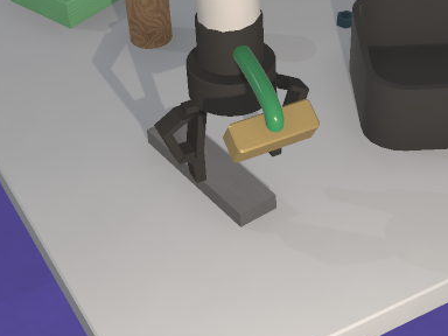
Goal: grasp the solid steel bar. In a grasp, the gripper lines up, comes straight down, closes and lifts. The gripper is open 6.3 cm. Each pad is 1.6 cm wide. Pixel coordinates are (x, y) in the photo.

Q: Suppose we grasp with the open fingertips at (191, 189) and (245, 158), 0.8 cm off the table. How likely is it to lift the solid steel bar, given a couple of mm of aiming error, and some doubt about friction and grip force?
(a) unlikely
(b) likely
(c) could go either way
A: b
